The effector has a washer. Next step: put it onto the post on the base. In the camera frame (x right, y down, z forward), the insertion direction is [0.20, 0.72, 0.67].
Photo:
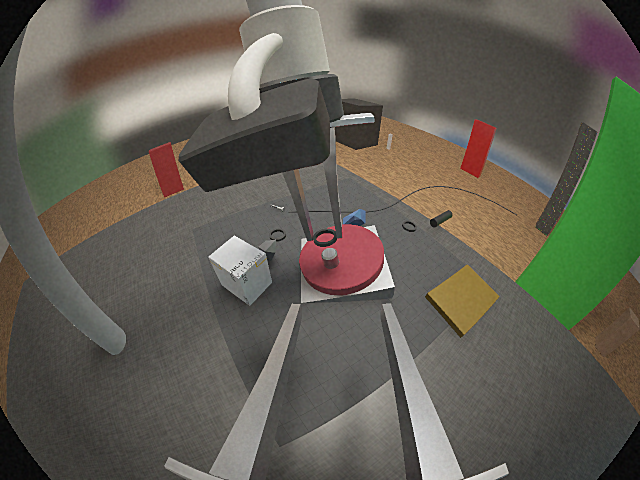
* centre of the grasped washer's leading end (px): (325, 239)
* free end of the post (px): (328, 252)
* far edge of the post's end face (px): (327, 248)
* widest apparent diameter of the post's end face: 13 px
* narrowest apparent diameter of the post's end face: 9 px
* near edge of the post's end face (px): (330, 257)
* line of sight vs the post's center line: 44°
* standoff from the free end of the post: 25.7 mm
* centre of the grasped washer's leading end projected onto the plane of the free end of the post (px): (329, 253)
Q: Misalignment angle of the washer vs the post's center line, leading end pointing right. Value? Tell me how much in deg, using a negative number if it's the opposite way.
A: -2
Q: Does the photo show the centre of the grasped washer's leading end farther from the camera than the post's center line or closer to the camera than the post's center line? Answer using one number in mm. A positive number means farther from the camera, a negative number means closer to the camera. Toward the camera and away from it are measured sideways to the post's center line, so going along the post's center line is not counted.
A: -2.2
